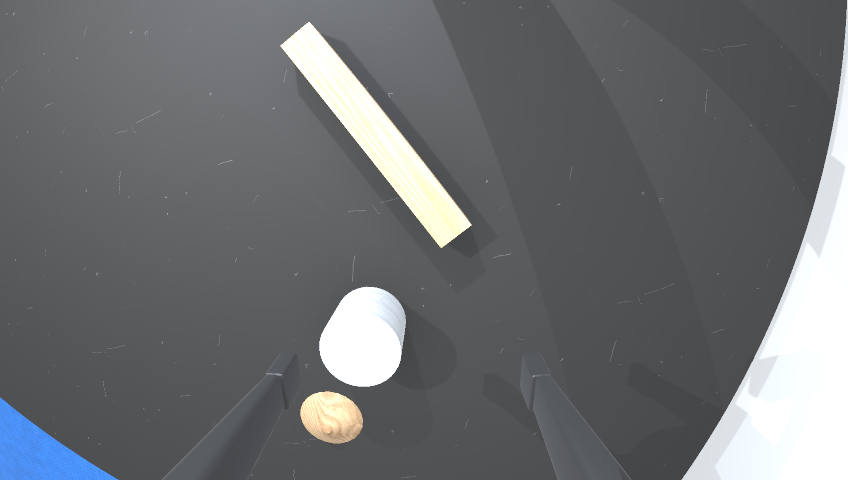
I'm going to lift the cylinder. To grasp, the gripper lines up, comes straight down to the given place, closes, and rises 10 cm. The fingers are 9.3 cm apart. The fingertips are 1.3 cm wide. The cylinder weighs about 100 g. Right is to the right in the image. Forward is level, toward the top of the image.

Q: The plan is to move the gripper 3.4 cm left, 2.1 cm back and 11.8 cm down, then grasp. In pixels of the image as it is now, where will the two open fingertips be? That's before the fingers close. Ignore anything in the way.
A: (302, 315) and (435, 316)

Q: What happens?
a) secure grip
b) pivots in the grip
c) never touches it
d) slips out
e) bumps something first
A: a

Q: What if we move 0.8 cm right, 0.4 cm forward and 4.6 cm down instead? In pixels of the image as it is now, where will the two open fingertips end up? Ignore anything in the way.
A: (339, 321) and (520, 320)
